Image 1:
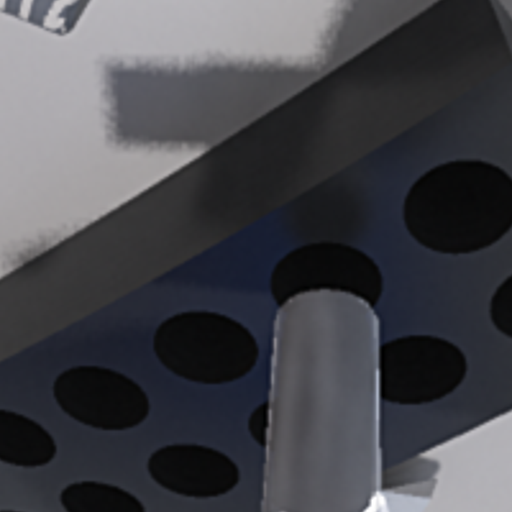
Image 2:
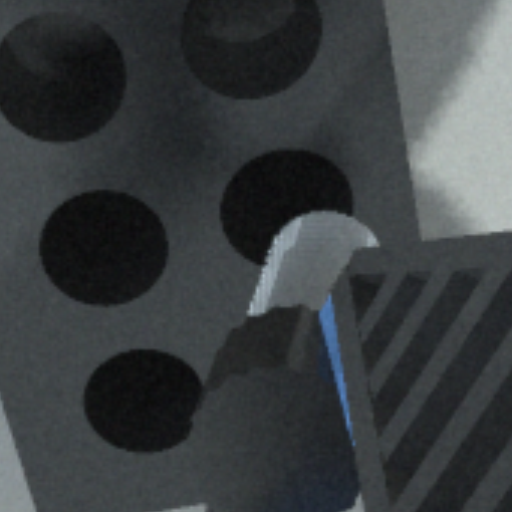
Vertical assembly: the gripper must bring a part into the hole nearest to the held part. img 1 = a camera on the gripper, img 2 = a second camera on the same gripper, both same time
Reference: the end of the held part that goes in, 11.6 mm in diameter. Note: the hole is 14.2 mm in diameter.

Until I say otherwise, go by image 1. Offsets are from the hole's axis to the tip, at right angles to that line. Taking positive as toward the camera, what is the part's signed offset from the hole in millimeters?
+4 mm
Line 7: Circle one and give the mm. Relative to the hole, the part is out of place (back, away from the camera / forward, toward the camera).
Forward, toward the camera, 4 mm
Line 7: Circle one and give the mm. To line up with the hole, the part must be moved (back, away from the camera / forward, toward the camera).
Back, away from the camera, 4 mm
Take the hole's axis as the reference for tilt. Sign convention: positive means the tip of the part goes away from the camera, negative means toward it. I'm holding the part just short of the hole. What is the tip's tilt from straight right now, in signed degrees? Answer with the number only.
-12
